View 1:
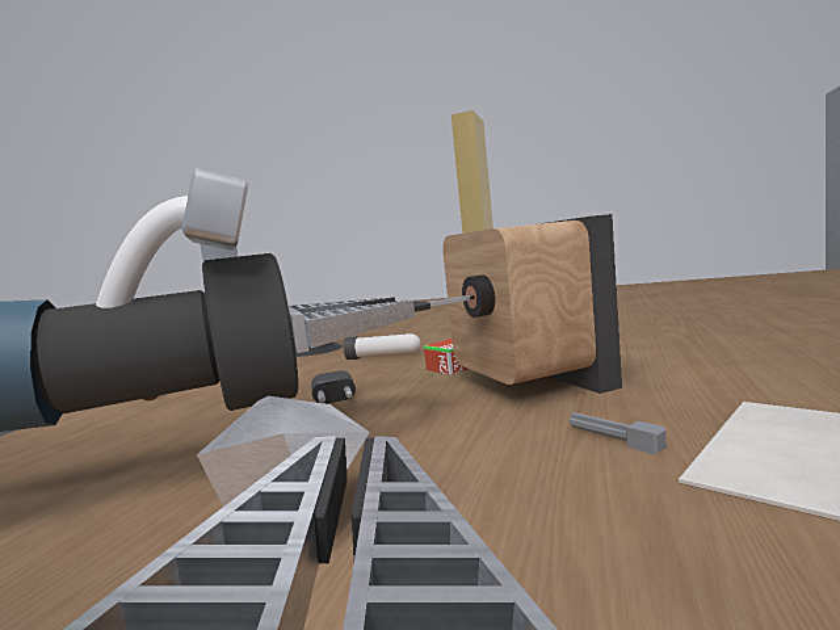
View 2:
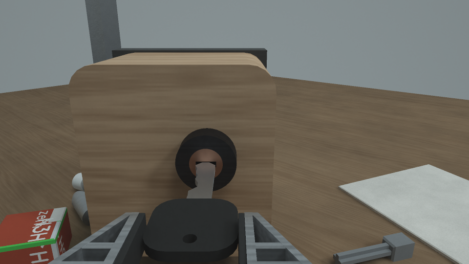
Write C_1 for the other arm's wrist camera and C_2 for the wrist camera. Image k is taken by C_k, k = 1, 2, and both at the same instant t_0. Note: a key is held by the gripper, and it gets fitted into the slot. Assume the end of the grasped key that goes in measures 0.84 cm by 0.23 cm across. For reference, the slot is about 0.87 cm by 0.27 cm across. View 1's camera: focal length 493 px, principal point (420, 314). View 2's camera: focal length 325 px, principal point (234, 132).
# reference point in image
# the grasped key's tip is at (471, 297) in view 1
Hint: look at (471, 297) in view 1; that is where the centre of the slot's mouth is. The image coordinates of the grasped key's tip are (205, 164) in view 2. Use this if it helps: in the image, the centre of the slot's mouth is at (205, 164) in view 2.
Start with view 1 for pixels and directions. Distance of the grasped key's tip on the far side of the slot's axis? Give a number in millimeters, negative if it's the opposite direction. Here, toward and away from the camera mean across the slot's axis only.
0
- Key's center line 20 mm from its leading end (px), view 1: (442, 301)
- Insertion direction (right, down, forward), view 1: [0.93, -0.15, 0.35]
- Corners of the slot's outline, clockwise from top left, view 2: (195, 161), (216, 161), (216, 167), (195, 167)
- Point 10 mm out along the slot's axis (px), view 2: (203, 174)
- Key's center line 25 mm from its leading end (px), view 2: (199, 194)
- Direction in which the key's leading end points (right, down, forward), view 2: [0.00, -0.32, 0.95]
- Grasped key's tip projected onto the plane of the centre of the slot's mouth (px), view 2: (205, 164)
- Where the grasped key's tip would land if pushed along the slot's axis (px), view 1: (471, 297)
